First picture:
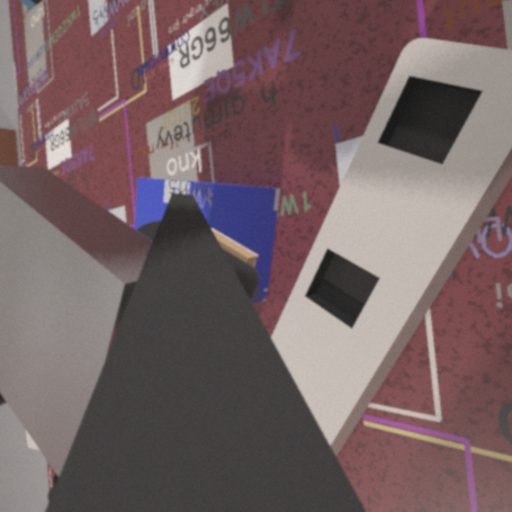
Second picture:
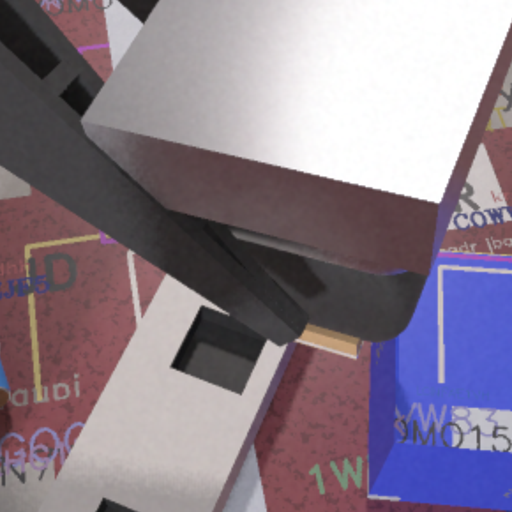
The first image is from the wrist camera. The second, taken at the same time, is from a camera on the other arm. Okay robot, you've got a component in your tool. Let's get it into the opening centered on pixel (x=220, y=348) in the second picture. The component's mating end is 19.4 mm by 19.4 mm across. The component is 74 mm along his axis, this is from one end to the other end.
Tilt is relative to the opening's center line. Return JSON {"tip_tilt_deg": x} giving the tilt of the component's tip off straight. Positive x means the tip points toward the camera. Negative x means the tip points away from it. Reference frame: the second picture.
{"tip_tilt_deg": 3}

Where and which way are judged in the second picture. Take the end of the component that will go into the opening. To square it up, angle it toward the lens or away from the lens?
Away from the lens

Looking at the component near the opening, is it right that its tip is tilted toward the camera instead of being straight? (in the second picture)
Yes

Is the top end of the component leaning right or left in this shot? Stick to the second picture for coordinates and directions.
Left.

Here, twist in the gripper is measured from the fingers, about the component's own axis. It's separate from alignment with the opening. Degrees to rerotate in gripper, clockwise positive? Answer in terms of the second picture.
-2°

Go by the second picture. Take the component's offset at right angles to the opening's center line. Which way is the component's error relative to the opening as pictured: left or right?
Right

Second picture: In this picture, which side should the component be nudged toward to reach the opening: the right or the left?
It should be nudged toward the left.

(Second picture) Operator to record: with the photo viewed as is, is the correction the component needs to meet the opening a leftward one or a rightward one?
Leftward

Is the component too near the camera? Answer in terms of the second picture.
Yes

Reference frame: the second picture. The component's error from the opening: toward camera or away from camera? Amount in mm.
Toward camera, 4.6 mm.

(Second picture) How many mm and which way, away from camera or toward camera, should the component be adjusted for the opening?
4.6 mm away from the camera.
